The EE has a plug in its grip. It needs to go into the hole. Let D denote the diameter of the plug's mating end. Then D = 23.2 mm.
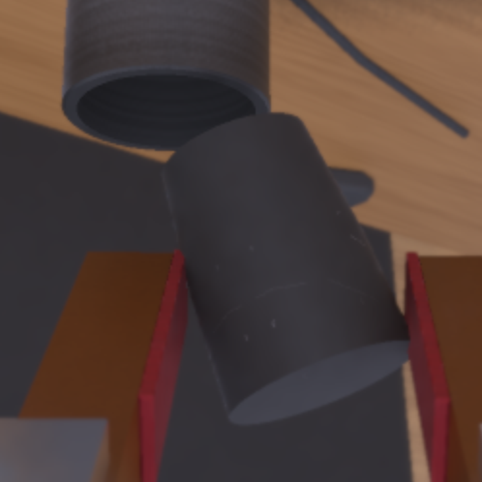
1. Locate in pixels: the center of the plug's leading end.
(233, 151)
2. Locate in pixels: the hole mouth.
(166, 112)
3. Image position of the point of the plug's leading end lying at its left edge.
(161, 174)
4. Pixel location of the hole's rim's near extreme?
(165, 74)
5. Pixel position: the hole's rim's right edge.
(255, 114)
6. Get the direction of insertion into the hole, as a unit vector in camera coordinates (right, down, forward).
[-0.01, -0.94, 0.35]
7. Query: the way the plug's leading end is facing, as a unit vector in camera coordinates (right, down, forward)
[-0.35, -0.87, 0.34]
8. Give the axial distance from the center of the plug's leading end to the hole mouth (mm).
8
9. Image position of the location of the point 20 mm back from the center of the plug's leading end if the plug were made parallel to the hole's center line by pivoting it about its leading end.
(233, 300)
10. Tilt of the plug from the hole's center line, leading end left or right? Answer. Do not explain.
left
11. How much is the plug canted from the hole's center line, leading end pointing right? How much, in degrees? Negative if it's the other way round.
-20
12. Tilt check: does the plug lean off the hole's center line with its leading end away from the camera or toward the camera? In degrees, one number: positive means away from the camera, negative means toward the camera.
+2
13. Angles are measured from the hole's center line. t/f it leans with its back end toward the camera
true
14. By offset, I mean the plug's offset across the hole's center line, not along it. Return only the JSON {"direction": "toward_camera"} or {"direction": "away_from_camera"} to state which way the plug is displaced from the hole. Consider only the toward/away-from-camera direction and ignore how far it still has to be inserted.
{"direction": "toward_camera"}
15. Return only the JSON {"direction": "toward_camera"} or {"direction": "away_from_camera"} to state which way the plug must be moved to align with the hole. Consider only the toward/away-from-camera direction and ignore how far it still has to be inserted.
{"direction": "away_from_camera"}
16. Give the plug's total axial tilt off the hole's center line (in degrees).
20
